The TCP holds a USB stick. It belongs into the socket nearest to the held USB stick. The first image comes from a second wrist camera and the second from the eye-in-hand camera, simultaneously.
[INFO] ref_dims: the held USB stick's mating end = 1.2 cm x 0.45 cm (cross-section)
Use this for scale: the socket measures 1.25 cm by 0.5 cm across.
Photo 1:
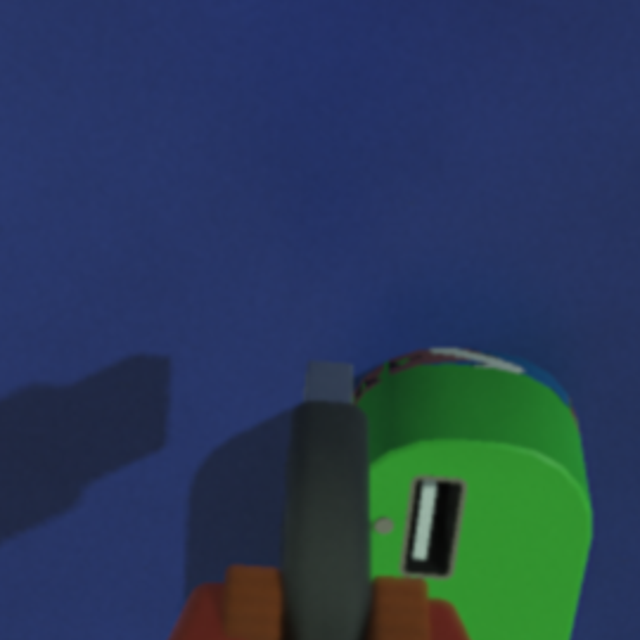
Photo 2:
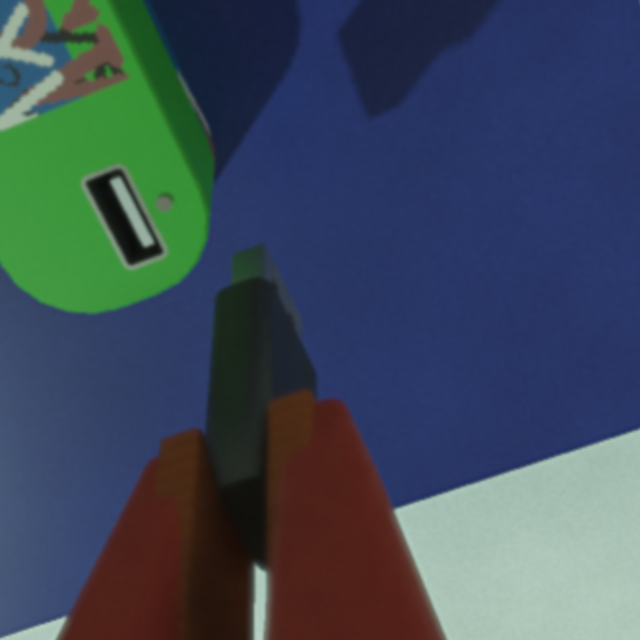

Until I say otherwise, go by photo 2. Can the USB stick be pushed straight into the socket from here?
Not yet. Tilt the USB stick's rear end 2° toward the camera, pivoting on its leading end. Shift the USB stick 18.4 mm left and 6.1 mm toward the camera. Then push it straight in.
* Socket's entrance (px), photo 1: [432, 528]
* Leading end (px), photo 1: [325, 412]
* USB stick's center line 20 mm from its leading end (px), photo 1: [323, 520]
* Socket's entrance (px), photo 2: [125, 217]
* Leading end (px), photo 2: [267, 286]
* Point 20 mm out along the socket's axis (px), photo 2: [109, 295]
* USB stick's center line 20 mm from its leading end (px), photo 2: [265, 374]
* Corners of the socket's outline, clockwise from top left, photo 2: [83, 181], [121, 166], [165, 253], [129, 266]
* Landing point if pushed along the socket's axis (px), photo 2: [267, 279]
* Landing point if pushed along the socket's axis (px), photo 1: [325, 403]
